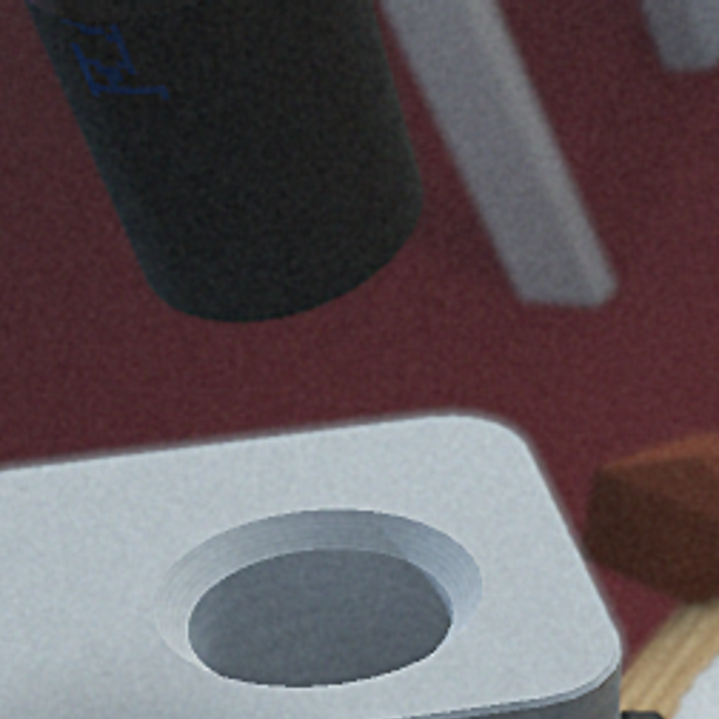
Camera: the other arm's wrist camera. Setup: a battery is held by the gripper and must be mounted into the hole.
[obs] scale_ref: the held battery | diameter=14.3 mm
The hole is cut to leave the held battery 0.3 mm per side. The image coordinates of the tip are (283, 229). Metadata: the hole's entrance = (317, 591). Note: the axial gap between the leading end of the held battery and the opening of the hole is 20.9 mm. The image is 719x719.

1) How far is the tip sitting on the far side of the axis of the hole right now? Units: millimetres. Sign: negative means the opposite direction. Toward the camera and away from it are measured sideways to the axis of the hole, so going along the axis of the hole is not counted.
0.0

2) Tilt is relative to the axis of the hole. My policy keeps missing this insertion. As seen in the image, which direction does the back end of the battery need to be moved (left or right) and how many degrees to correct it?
Right, 12 degrees

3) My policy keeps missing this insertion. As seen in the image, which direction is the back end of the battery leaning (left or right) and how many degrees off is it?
Left, 12 degrees

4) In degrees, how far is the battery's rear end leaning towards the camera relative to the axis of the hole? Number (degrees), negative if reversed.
15

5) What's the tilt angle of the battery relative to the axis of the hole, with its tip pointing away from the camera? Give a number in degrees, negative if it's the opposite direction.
15
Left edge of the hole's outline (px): (183, 604)
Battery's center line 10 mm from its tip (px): (220, 51)
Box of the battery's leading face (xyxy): [143, 137, 425, 329]
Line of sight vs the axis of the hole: 58 deg
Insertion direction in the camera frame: [0.05, 0.81, 0.58]
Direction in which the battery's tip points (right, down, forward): [0.23, 0.60, 0.77]
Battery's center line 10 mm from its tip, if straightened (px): (263, 19)
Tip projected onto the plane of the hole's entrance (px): (318, 592)
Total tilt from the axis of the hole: 19 deg
